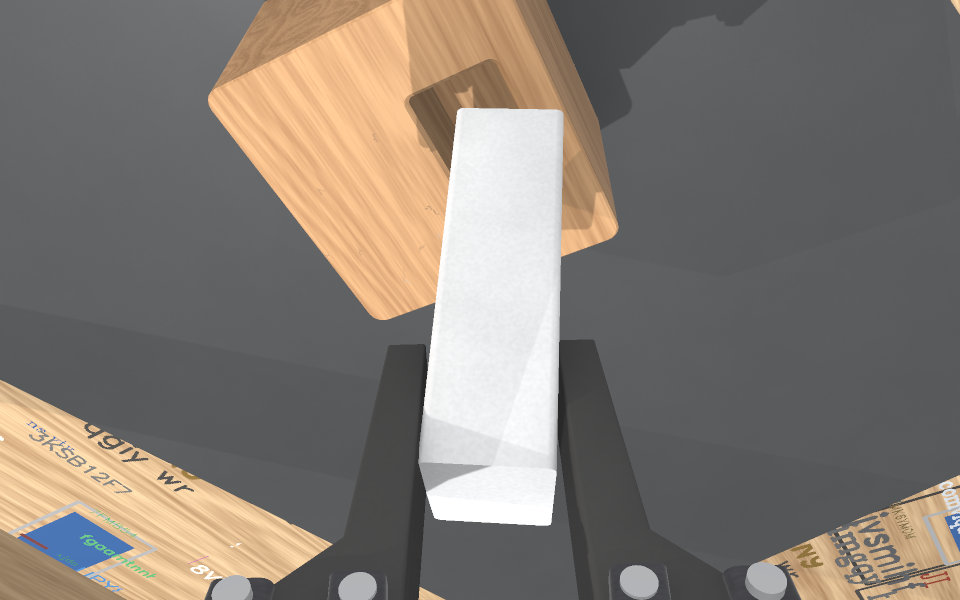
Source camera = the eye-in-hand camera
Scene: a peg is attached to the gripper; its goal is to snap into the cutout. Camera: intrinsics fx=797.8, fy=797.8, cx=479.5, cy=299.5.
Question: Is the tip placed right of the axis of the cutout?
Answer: Yes
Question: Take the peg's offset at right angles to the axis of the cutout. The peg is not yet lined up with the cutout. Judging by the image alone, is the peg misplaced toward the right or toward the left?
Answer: Toward the right
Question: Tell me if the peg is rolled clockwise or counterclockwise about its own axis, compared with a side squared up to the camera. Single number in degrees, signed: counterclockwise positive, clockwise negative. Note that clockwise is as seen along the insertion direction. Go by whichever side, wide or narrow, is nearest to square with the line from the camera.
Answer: 3
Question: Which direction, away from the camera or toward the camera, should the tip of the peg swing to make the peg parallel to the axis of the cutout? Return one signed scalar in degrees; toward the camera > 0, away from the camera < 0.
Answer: -18
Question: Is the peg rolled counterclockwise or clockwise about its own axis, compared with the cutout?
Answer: Clockwise
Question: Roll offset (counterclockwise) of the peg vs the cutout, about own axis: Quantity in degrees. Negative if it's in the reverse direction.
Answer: -24
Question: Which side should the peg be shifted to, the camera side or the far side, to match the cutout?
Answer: The far side, 2.1 mm.
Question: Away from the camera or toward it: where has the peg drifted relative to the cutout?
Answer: Toward it
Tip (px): [510, 160]
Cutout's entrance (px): [480, 138]
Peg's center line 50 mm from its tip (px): [497, 368]
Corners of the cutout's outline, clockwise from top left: [406, 101], [494, 61], [550, 174], [469, 206]
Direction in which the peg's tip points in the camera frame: [0.07, -0.85, 0.52]
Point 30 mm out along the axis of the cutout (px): [477, 213]
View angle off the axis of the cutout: 30°
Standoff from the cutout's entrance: 13.0 mm
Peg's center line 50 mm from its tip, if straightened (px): [513, 316]
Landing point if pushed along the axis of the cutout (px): [510, 130]
